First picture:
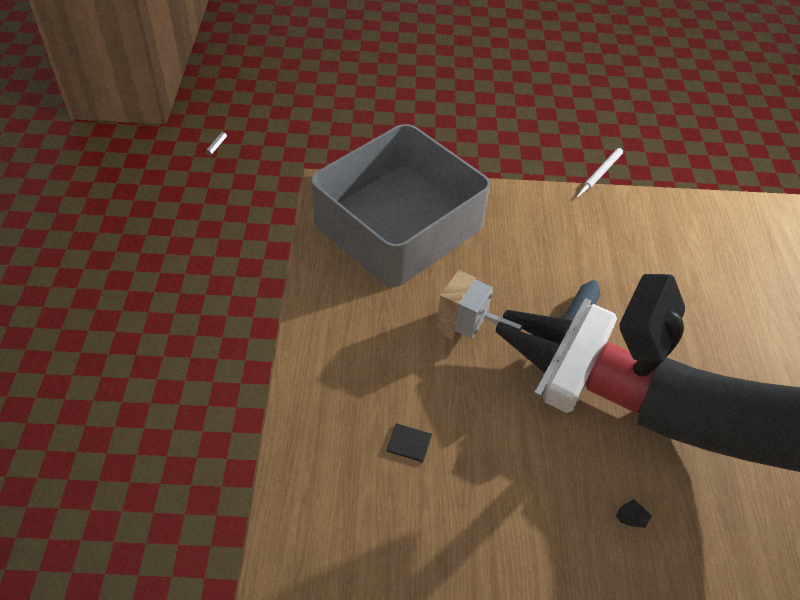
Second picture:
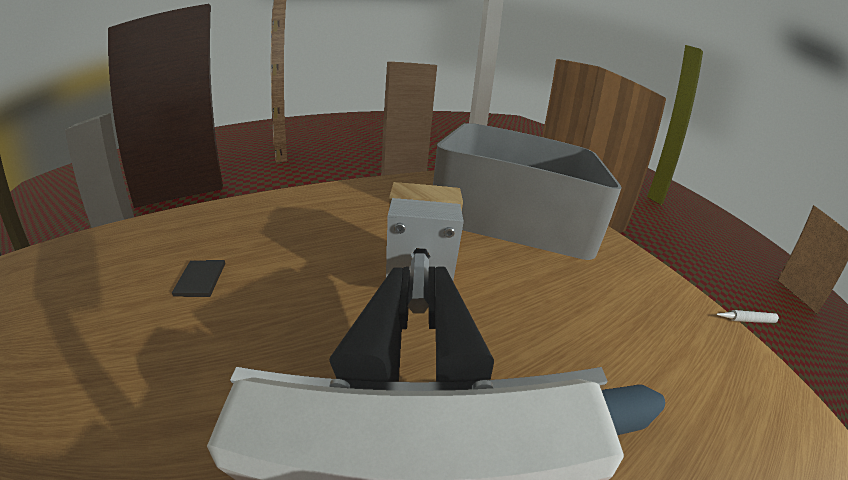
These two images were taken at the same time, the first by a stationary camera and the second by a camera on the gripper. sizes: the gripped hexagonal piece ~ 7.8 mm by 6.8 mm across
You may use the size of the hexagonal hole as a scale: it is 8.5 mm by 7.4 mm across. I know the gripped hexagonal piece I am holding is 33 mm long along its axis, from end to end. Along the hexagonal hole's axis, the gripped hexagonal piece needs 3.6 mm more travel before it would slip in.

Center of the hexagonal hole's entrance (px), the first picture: (482, 314)
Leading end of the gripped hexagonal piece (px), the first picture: (485, 315)
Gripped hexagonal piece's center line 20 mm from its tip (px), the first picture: (506, 323)
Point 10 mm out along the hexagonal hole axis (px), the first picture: (492, 318)
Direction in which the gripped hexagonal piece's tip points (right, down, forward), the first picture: [-0.86, -0.35, 0.37]
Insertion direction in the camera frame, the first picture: [-0.87, -0.41, 0.29]
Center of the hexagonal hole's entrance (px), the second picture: (420, 255)
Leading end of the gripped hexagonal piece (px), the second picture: (420, 260)
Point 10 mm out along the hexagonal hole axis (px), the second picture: (419, 269)
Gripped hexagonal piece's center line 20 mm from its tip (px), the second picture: (419, 285)
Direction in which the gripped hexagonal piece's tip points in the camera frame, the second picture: [0.01, -0.43, 0.90]
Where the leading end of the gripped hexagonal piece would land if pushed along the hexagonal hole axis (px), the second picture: (420, 255)
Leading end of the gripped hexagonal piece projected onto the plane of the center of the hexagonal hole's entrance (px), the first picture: (482, 314)
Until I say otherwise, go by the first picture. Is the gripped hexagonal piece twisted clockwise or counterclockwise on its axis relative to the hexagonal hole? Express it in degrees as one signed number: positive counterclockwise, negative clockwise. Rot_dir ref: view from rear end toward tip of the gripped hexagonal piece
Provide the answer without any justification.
7
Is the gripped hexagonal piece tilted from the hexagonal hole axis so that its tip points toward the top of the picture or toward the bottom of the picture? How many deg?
4° down
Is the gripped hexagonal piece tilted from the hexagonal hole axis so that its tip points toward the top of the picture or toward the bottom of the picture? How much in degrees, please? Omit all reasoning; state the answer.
4° down
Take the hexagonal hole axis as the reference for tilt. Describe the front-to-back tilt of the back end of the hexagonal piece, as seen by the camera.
Leaning toward the camera
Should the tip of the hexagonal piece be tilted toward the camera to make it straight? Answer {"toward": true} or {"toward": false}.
{"toward": true}
